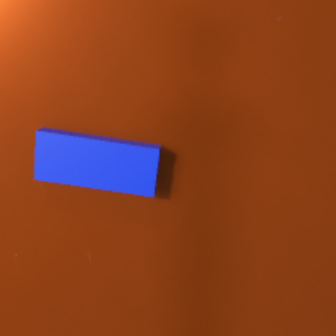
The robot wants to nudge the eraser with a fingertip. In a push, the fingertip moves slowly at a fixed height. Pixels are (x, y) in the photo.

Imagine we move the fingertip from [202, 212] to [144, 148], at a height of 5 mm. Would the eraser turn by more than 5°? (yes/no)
yes
